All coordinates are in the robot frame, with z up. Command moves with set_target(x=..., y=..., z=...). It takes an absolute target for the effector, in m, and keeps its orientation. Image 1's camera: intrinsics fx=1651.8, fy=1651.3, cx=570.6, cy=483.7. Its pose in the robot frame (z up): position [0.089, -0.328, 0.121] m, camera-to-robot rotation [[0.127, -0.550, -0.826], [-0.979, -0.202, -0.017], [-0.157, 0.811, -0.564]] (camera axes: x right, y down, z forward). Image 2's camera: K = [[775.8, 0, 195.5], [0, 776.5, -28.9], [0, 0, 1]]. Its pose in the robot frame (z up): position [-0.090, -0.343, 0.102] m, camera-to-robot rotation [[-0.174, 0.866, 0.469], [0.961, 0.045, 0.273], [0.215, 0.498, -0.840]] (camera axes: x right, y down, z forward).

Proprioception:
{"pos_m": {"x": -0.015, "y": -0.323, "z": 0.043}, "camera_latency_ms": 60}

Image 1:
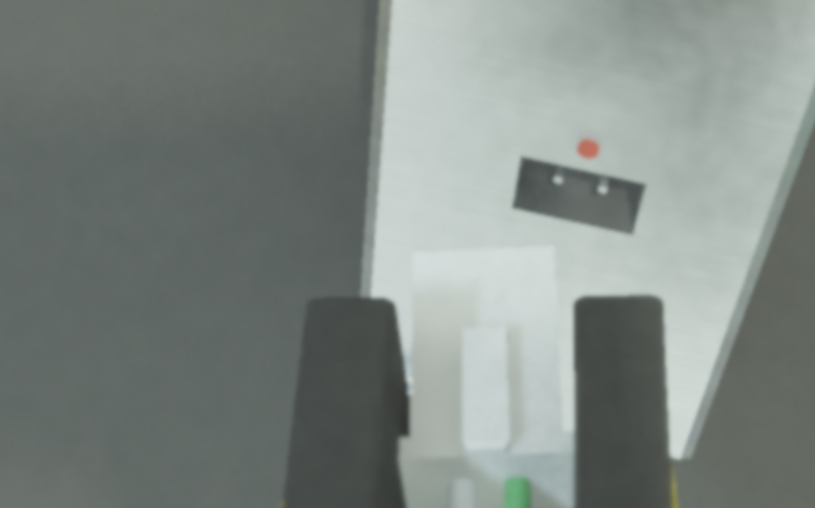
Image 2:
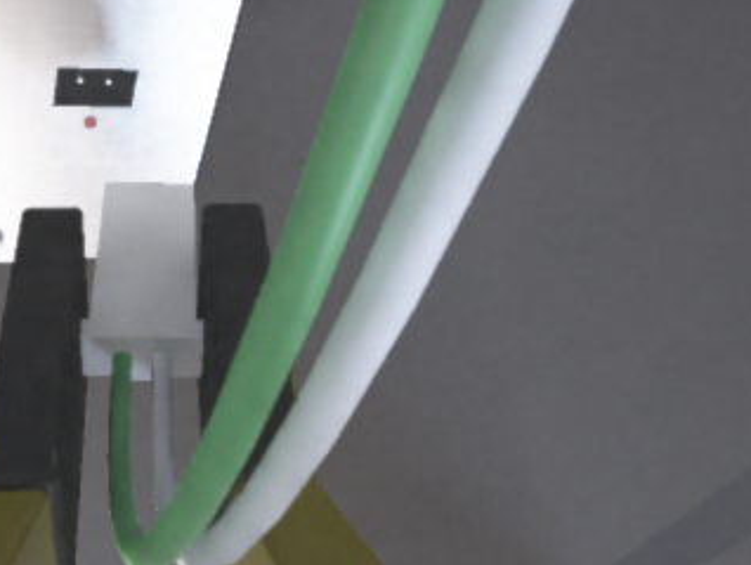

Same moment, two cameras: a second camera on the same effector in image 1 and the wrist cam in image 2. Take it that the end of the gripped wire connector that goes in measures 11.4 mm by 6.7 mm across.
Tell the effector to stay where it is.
set_target(x=-0.015, y=-0.323, z=0.043)

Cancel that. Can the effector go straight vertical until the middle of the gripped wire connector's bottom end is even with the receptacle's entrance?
set_target(x=-0.015, y=-0.323, z=0.027)
